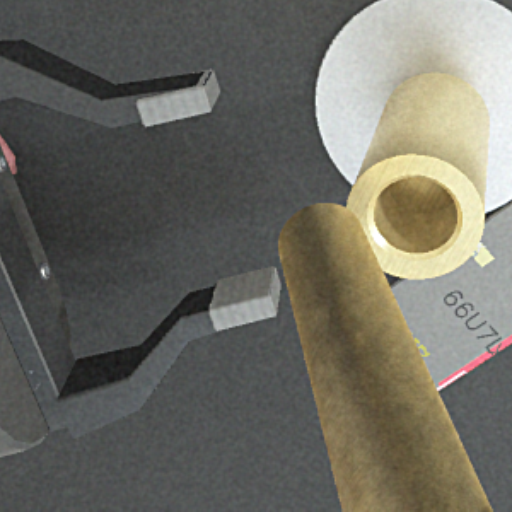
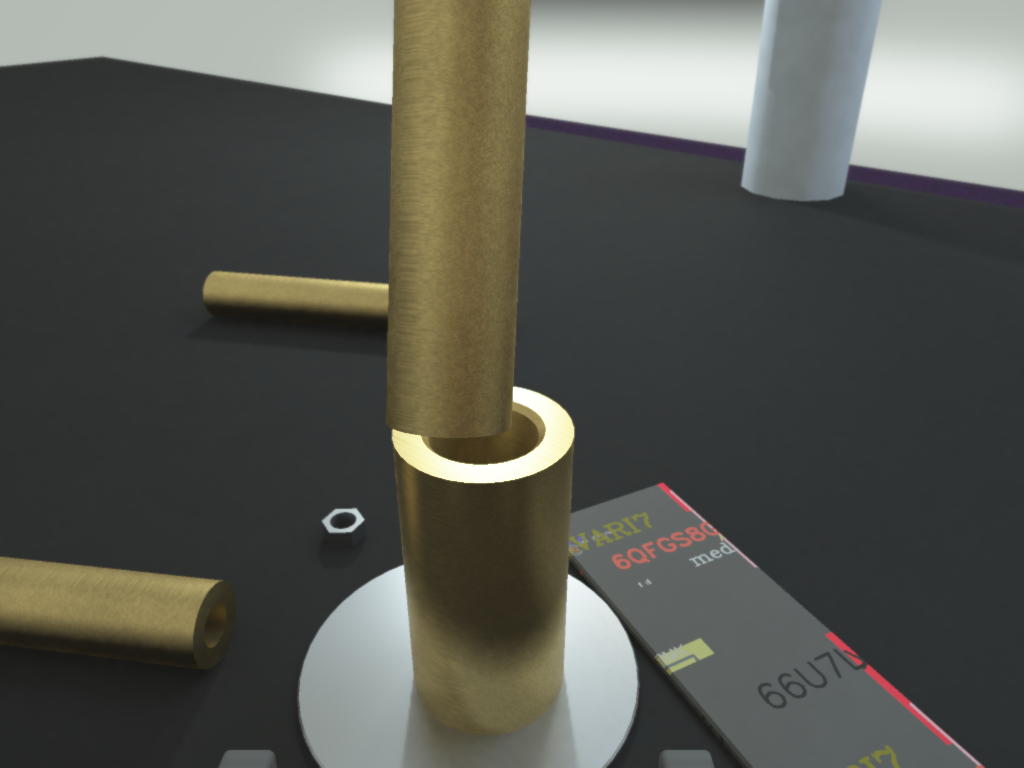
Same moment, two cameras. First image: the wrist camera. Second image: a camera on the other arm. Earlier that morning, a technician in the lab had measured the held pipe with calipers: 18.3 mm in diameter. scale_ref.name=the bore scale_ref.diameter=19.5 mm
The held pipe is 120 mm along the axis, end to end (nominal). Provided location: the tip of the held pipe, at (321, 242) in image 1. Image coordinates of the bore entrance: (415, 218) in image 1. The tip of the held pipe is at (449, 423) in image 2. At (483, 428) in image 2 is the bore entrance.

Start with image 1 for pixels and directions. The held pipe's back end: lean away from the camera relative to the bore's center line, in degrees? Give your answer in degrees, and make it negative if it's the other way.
-8
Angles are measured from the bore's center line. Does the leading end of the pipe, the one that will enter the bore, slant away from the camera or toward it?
away
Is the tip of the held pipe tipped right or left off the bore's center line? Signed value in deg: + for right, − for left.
-19
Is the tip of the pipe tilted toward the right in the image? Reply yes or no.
no
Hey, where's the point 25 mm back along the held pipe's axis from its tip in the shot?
(341, 299)
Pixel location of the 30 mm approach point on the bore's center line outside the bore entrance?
(399, 287)
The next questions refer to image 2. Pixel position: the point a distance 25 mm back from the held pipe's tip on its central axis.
(454, 250)
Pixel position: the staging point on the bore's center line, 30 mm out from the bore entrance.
(479, 266)
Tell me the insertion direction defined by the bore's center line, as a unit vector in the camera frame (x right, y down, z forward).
[0.00, 0.87, 0.49]
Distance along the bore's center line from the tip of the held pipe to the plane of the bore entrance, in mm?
13 mm
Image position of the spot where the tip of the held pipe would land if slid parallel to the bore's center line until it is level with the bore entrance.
(452, 492)
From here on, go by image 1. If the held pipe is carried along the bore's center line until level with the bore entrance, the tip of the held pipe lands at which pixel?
(332, 215)
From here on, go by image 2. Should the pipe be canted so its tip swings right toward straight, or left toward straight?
Right
